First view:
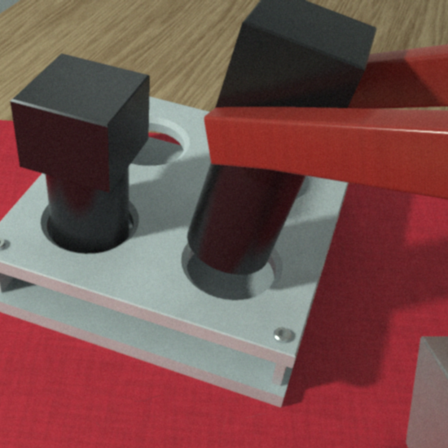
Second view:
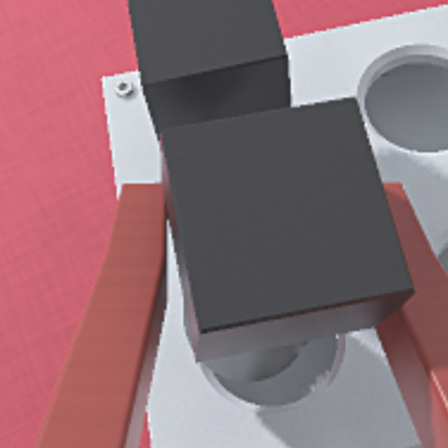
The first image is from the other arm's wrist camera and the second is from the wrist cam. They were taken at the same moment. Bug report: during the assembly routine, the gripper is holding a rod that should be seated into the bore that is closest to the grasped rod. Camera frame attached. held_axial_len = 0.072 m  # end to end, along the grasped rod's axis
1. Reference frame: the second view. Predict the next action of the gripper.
Swing the rod's top 7° to the left and 9° further from the camera, pivoting on its tip. Move the rod 4 mm to the right and 1 mm nearer to the camera. Then push it straight in.
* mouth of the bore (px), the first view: (231, 261)
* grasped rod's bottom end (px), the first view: (228, 244)
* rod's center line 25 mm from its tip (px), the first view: (253, 179)
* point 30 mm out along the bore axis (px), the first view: (243, 190)
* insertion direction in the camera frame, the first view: [-0.07, 0.71, 0.70]
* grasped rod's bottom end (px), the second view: (246, 316)
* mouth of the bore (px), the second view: (269, 335)
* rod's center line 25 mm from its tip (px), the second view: (255, 287)
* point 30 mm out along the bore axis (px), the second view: (260, 283)
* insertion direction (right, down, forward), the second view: [0.13, 0.56, 0.82]
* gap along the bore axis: 11 mm
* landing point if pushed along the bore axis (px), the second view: (250, 333)
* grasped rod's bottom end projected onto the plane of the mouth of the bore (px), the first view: (224, 269)
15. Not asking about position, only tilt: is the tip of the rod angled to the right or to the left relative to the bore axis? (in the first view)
left
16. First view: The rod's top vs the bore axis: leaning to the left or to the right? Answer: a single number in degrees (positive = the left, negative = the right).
-10
